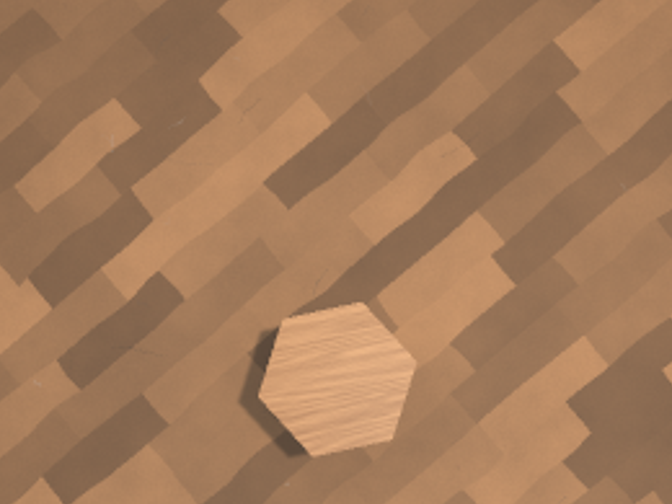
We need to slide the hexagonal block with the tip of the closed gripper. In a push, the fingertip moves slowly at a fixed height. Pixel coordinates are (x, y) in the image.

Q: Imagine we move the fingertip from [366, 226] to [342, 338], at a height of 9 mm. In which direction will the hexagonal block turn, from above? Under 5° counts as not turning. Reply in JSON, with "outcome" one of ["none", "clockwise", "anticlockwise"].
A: {"outcome": "none"}
